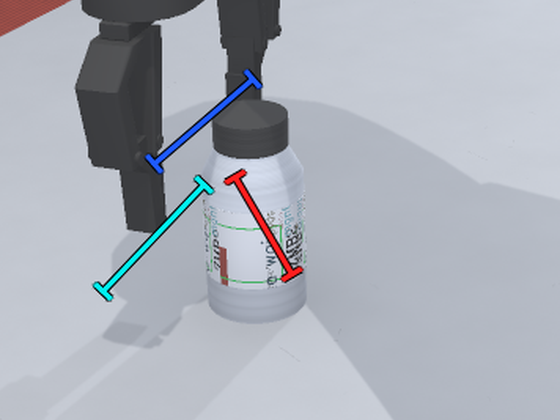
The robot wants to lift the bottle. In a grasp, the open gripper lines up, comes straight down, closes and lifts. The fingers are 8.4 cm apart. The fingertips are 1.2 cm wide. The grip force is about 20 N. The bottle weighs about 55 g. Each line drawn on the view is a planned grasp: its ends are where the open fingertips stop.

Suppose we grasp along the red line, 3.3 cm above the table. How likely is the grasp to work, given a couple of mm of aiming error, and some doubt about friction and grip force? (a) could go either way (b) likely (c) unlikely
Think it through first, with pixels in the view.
Open fingertips: (235, 177) and (291, 274)
Way in: clear.
The fingers overlap it by 4.5 cm from their tips.
Width at the pads: 3.7 cm
Once gripped, the pads press on it head-on.
Weight: about 55 g
Center of mass: (254, 217), 0.3 cm horizontally from the middle of where it's gripped
The pads can hold that.
Answer: b
